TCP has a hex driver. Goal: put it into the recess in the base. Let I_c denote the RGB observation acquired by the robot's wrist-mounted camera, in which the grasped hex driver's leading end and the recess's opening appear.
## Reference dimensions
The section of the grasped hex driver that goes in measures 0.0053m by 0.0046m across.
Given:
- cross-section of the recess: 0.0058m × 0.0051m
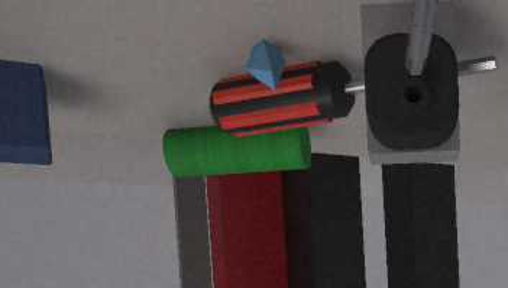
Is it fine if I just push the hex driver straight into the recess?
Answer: Not yet. Tilt the hex driver's back end 3° to the left, pivoting on its leading end. Move the hex driver 0.0028 m away from the viewer. Then guide it straight in.

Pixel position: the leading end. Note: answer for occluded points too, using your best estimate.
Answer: (415, 66)

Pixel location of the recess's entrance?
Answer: (413, 94)

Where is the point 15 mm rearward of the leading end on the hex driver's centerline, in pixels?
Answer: (419, 41)

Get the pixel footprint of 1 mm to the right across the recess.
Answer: 3.3

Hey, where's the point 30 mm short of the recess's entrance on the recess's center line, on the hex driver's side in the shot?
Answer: (414, 54)

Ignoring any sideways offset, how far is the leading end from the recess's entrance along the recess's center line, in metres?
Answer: 0.0295 m

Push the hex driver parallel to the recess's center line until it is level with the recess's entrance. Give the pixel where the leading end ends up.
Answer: (414, 103)
